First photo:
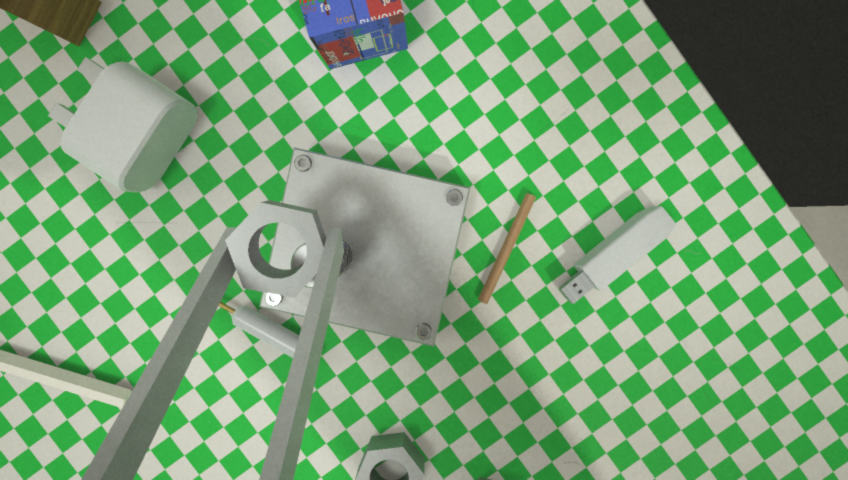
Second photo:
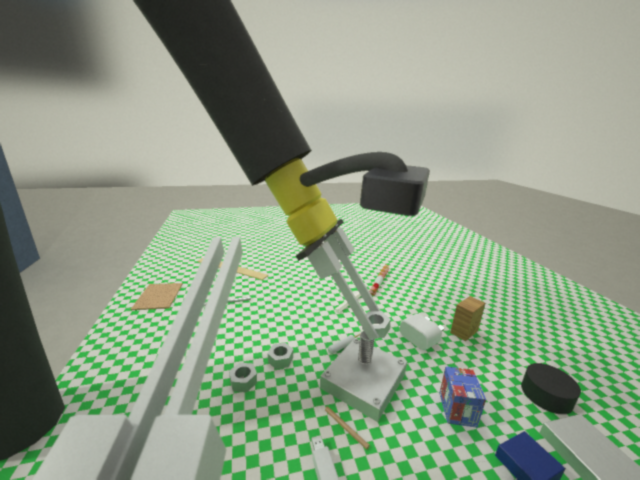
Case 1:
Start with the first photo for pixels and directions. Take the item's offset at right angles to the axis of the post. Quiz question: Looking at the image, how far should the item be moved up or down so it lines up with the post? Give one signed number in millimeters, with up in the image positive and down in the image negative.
-9 mm
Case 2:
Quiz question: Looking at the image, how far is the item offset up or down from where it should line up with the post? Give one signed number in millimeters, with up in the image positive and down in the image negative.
+9 mm
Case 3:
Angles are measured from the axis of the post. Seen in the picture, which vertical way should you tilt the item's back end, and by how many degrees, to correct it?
Up, 7°
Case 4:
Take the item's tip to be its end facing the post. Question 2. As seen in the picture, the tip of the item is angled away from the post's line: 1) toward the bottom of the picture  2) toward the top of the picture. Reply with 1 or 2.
2
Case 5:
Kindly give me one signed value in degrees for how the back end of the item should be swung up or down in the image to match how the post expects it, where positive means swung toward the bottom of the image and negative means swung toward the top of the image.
-7°
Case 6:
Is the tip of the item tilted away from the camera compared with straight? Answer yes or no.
yes
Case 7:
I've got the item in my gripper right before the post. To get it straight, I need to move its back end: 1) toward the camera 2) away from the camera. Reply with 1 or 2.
2
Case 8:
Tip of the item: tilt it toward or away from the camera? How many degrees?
Toward, 6°
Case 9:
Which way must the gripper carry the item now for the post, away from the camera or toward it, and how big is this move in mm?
Toward the camera, 6 mm.
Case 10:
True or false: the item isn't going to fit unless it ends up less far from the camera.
True
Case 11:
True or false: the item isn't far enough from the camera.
False
